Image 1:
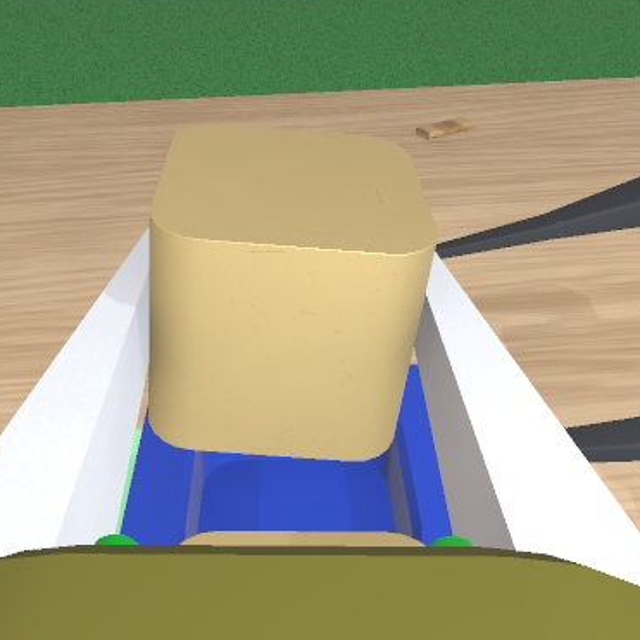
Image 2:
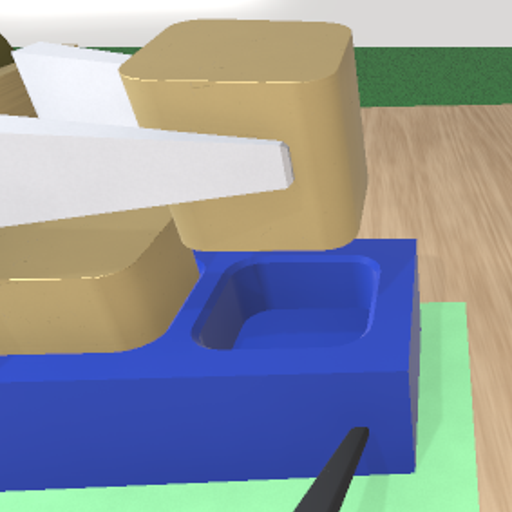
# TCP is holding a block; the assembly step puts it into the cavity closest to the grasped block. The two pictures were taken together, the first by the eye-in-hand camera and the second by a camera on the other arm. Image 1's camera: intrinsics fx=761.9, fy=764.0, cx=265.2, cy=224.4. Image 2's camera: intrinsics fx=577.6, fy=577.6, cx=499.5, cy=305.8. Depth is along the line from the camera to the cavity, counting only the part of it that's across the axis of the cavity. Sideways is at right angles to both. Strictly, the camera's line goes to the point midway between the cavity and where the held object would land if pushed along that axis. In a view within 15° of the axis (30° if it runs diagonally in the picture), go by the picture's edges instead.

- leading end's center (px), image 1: (272, 370)
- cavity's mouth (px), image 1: (297, 471)
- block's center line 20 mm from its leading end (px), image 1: (280, 297)
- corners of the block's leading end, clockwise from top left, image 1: (173, 296), (372, 312), (400, 465), (140, 446)
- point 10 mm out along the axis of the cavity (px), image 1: (297, 441)
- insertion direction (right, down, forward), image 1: [0.01, 0.87, 0.49]
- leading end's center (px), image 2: (282, 204)
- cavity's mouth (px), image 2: (293, 296)
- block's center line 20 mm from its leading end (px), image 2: (269, 146)
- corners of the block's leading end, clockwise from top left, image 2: (221, 166), (371, 167), (355, 250), (170, 252)
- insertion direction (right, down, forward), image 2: [-0.04, 0.82, 0.58]
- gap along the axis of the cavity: 31 mm
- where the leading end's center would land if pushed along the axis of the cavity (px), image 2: (298, 287)
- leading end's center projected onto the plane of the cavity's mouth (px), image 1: (273, 470)
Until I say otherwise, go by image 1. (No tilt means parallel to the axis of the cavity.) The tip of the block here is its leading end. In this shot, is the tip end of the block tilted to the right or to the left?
It's tilted to the left.
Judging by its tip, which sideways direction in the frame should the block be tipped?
Right
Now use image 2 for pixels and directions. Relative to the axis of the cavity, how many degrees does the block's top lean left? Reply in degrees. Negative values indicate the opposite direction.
2
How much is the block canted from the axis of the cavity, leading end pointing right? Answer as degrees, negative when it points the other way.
2
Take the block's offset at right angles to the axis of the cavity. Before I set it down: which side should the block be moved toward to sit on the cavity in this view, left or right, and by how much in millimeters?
Left, 2 millimeters
